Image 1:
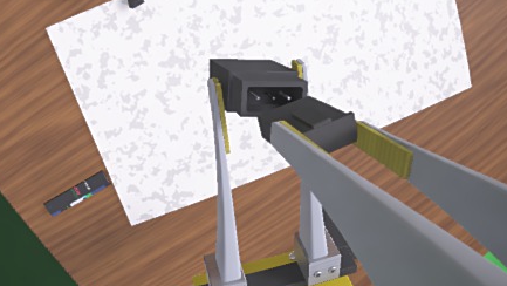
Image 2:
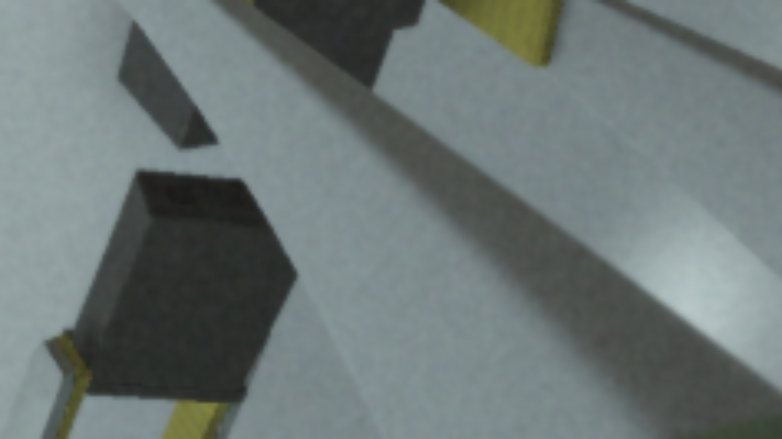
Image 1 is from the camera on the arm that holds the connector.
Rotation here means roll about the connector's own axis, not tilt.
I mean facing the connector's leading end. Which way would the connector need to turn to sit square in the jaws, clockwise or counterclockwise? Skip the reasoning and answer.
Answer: Counterclockwise
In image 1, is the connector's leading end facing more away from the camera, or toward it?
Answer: Away
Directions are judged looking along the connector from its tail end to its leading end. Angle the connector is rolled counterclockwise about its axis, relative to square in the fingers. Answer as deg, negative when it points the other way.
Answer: 19
